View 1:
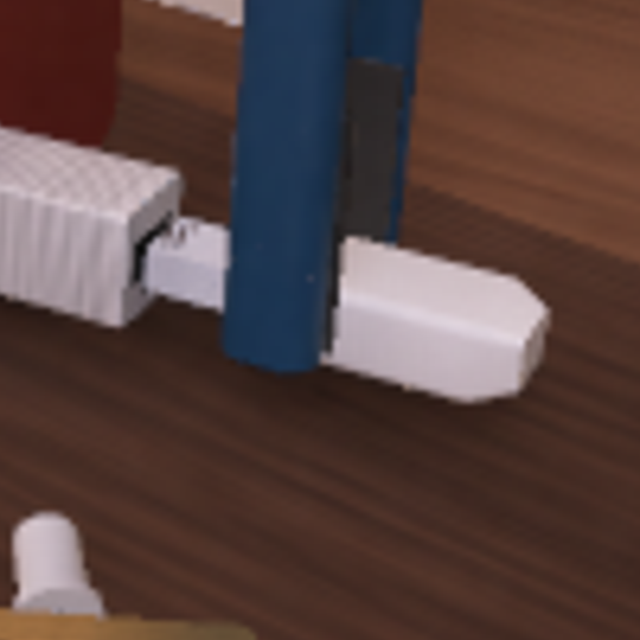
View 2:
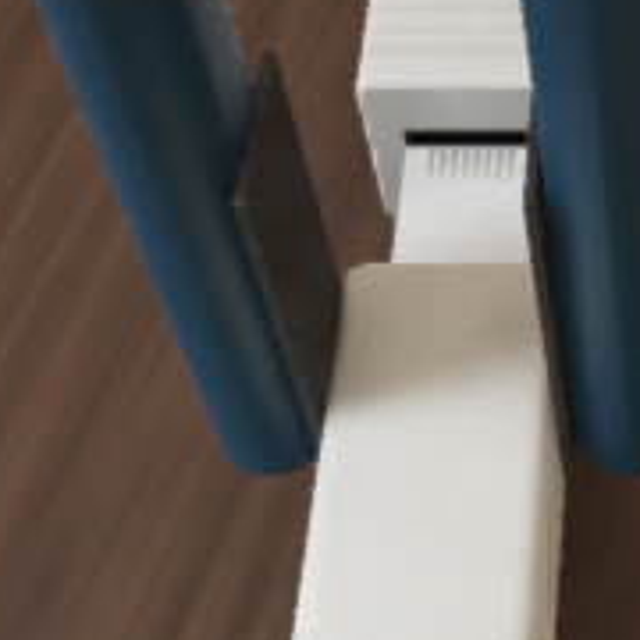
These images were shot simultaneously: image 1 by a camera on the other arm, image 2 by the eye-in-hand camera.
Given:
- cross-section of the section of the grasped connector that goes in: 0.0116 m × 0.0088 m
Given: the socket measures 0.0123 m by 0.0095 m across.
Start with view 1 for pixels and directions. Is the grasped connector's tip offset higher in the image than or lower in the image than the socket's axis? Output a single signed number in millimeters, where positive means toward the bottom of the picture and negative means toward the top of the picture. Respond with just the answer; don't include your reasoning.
-0.1
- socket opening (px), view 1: (152, 250)
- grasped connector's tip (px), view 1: (162, 252)
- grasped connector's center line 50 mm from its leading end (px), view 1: (487, 338)
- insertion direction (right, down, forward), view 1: [-0.90, -0.21, 0.38]
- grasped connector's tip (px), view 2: (477, 169)
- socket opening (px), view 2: (477, 156)
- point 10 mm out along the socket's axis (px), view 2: (468, 244)
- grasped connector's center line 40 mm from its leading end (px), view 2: (436, 562)
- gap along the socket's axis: 1.6 mm
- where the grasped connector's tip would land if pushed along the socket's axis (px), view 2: (478, 156)
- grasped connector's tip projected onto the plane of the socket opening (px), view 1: (152, 249)
